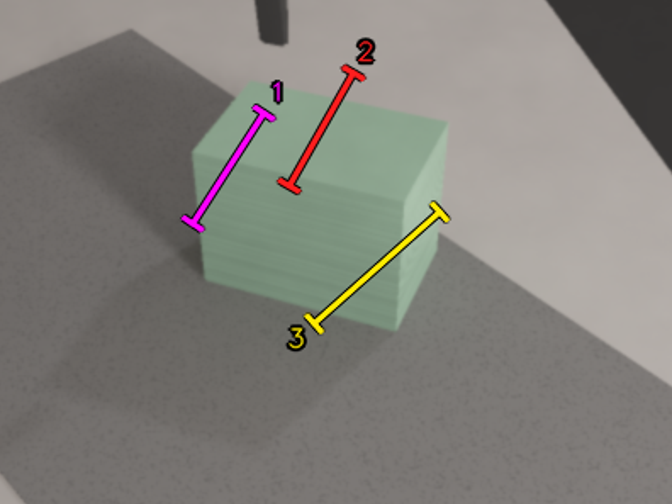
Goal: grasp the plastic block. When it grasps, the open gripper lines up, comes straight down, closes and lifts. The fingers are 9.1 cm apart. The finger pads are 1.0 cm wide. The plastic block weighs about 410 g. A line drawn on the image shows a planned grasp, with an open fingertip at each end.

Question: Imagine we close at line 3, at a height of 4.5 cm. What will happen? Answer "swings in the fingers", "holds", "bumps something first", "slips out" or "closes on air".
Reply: slips out
